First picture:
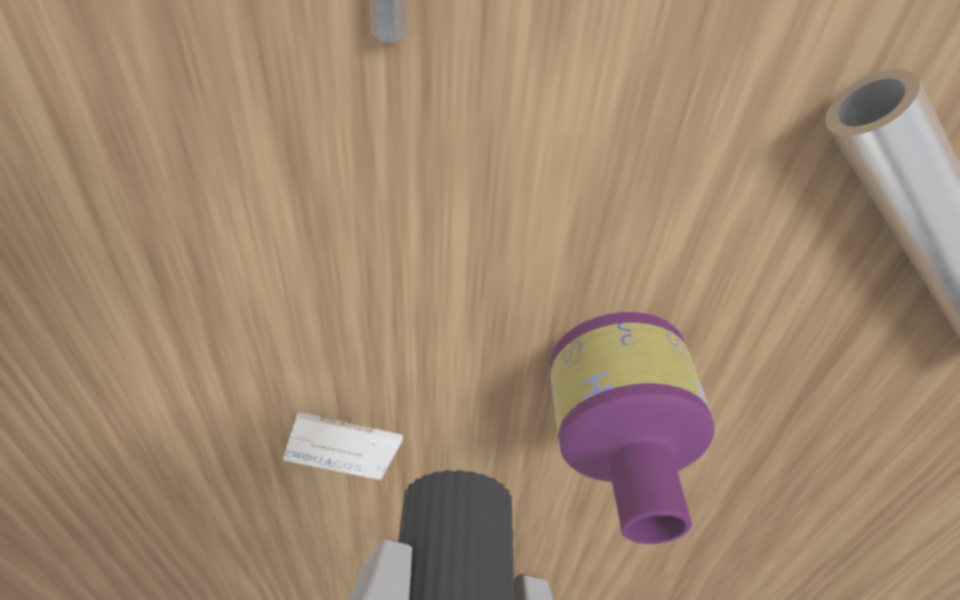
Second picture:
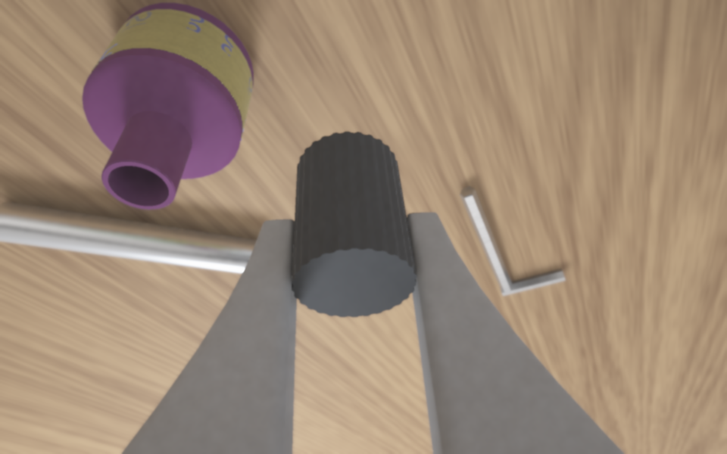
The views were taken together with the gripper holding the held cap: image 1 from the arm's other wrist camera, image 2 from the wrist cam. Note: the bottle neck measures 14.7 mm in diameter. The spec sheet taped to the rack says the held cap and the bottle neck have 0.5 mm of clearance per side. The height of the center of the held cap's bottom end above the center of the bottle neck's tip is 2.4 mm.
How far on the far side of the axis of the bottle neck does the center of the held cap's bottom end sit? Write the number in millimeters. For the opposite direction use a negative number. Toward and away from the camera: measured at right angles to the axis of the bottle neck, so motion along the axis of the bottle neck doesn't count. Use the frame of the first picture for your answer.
-23.0

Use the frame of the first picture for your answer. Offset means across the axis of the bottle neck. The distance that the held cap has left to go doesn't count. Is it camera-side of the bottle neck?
Yes.

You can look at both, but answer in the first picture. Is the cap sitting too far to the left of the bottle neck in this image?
Yes

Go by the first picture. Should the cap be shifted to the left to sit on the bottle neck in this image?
No

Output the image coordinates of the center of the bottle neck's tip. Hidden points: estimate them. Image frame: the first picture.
(656, 529)

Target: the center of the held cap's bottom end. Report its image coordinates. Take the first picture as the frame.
(457, 499)

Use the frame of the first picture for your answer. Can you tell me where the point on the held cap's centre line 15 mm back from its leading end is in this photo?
(453, 581)

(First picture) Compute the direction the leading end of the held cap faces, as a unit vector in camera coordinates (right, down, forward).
[0.02, -0.67, 0.75]

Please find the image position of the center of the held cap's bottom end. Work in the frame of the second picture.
(347, 172)

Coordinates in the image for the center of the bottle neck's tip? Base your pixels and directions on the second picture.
(139, 186)

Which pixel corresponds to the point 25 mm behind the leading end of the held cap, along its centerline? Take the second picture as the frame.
(353, 275)

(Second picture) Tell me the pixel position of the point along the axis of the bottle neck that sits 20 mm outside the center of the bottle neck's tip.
(106, 263)

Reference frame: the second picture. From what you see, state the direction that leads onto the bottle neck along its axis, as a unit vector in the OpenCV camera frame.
[-0.03, -0.76, 0.65]

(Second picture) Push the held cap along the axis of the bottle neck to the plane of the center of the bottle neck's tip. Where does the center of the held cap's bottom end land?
(347, 164)

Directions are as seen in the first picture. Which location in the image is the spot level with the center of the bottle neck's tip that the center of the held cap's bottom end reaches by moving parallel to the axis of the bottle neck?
(458, 488)
